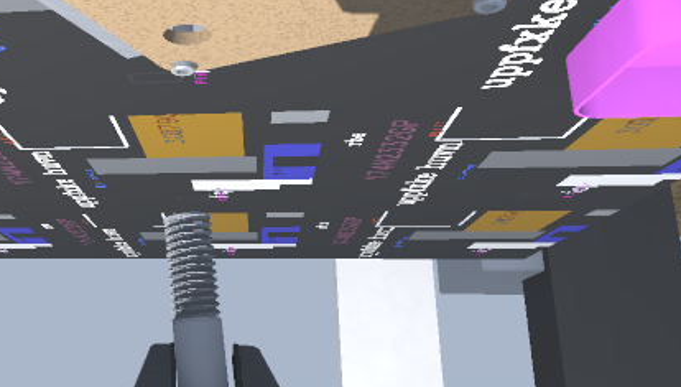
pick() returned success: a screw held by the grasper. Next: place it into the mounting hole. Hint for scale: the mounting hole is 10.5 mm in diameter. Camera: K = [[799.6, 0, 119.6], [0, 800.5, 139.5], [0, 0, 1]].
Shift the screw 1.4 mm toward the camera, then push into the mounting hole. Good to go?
No. Tilt the screw's back end 6° left, pivoting on its tip. Then make that move, and push it straight in.
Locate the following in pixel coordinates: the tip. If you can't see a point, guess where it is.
(187, 217)
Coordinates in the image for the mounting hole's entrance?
(187, 35)
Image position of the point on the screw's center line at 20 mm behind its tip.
(196, 316)
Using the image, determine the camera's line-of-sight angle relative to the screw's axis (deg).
78
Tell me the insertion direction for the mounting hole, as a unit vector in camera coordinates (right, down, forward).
[0.03, -0.95, 0.30]
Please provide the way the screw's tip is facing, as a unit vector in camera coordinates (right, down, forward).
[-0.07, -0.95, 0.31]
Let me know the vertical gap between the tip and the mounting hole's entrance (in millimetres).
40.0
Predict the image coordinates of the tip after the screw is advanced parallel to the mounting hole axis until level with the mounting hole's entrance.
(187, 37)
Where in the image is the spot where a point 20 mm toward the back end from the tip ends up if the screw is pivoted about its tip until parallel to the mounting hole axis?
(186, 317)
